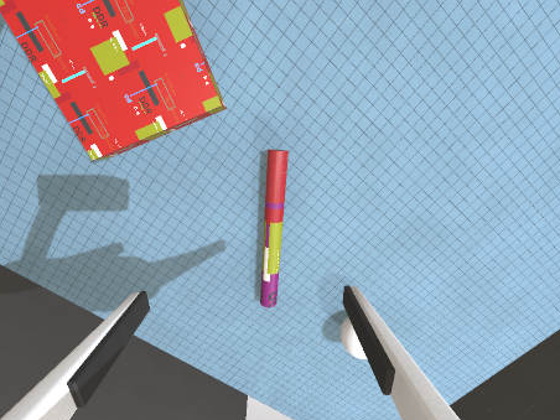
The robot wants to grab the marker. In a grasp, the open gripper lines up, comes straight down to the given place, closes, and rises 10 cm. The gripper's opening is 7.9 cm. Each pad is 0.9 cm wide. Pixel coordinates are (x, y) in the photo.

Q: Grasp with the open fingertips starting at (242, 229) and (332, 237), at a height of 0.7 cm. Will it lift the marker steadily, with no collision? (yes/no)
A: yes
